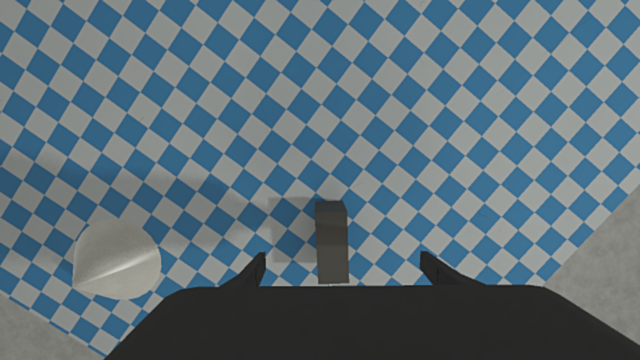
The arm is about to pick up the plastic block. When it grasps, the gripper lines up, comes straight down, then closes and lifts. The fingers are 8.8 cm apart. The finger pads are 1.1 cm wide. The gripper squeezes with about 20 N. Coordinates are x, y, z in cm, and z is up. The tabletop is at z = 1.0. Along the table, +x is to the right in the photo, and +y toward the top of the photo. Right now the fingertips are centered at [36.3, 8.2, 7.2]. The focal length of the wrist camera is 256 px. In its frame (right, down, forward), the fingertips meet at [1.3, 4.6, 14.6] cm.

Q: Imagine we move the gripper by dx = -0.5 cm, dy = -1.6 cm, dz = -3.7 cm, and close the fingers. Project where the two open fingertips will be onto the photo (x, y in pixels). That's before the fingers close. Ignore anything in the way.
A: [269, 258] and [390, 257]

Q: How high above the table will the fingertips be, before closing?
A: 2.4 cm

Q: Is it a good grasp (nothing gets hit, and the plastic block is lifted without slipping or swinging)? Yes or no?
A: Yes
